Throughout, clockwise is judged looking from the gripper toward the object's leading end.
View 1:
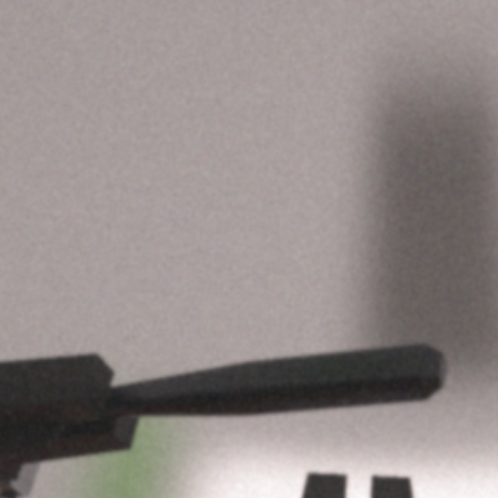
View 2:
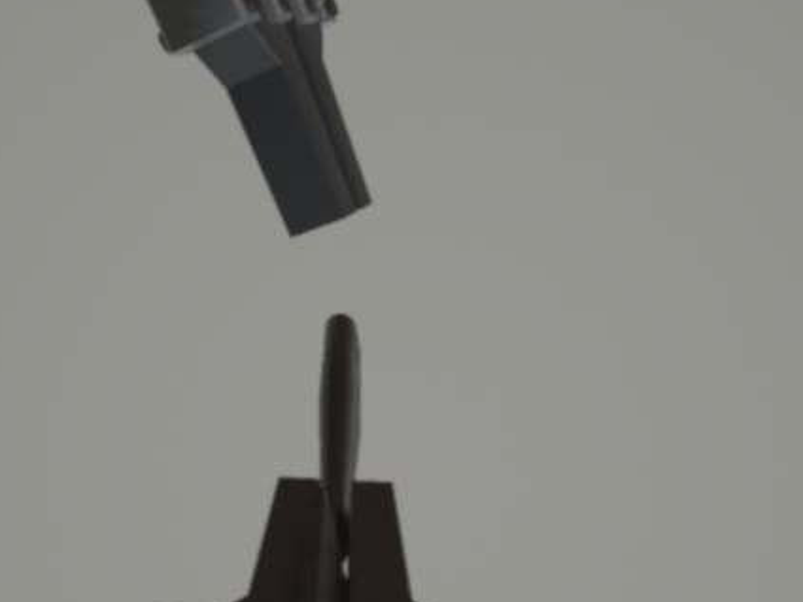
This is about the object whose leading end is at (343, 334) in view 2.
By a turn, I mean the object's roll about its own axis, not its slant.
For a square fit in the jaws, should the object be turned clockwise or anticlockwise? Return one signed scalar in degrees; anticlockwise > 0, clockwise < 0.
-12.6

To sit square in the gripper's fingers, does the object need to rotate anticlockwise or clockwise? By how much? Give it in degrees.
clockwise, 12.6°

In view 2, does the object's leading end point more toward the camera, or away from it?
away
